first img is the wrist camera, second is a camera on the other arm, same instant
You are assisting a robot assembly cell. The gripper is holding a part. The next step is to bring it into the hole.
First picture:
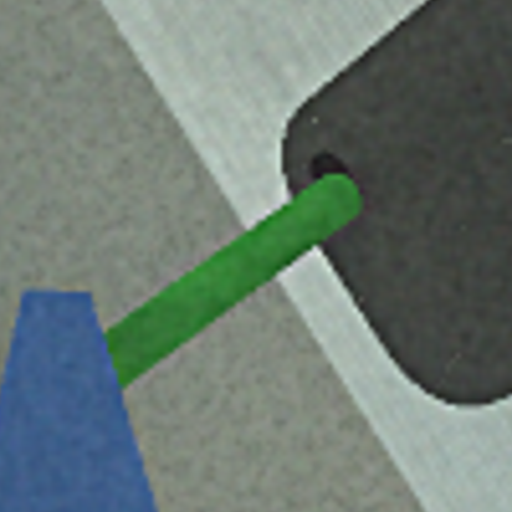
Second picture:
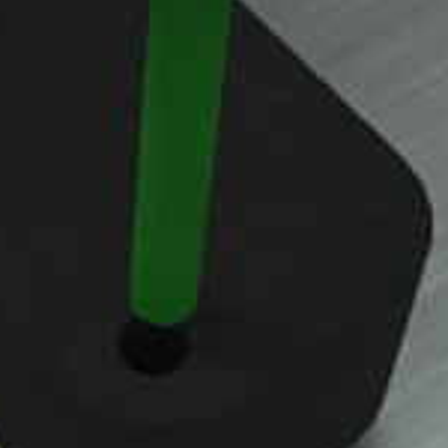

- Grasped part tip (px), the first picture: (339, 196)
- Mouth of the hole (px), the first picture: (330, 177)
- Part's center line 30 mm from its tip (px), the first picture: (167, 320)
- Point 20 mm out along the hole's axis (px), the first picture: (205, 247)
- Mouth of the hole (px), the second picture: (153, 344)
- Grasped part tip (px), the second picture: (163, 298)
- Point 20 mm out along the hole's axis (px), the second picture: (163, 211)
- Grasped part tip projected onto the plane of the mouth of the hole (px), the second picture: (162, 311)
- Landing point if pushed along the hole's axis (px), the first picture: (353, 188)
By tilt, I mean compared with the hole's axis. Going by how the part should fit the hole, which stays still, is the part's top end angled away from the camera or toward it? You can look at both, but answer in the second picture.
The top end is angled 6 degrees away from the camera.
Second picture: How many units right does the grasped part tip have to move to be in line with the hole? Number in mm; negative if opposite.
-0.5
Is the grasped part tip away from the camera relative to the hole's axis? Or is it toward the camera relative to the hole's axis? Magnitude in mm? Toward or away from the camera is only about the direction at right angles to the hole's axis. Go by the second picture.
Away, 3.3 mm
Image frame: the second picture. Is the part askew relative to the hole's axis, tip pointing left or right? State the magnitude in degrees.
0°
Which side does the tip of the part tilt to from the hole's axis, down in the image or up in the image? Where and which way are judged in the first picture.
Up
